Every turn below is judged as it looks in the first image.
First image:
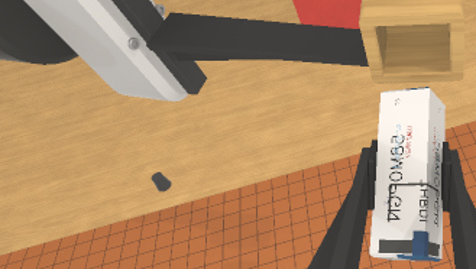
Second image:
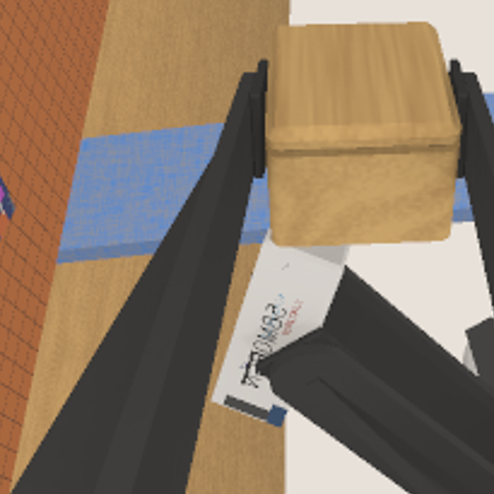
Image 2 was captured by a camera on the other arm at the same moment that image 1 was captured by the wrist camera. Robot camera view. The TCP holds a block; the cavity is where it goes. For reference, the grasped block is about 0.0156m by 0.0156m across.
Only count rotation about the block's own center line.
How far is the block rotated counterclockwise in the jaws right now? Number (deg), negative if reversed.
21
